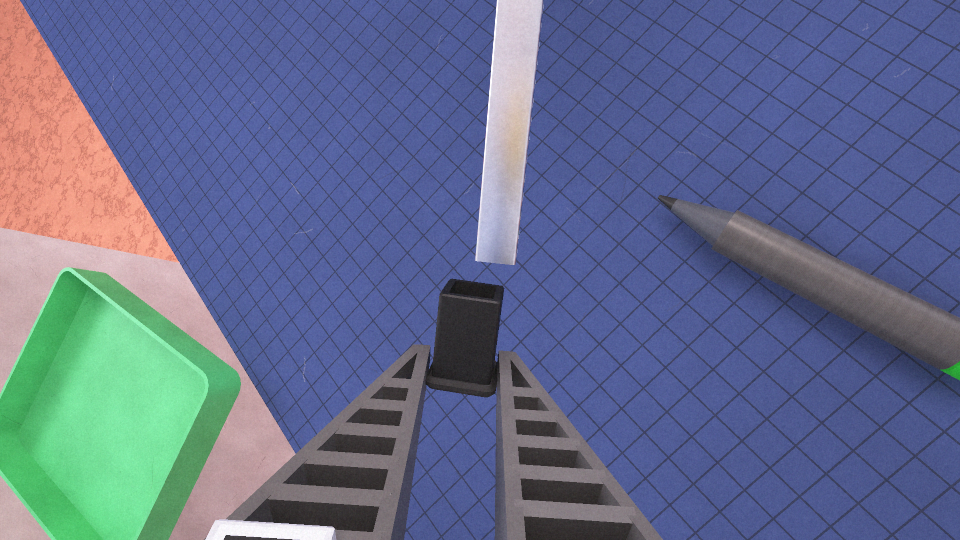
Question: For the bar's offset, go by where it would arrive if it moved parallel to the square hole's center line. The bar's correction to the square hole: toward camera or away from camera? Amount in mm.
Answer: Toward camera, 6.6 mm.
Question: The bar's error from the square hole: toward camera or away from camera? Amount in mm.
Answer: Away from camera, 6.6 mm.
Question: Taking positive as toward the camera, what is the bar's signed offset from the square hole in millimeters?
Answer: -6.6 mm
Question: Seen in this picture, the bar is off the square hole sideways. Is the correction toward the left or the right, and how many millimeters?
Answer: Toward the left, 4.7 mm
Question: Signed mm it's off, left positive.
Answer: -4.7 mm
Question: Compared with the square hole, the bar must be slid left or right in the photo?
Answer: Left
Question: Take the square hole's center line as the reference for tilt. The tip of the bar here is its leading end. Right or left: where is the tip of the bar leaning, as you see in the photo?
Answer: right
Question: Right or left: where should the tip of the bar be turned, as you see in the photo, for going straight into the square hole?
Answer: left
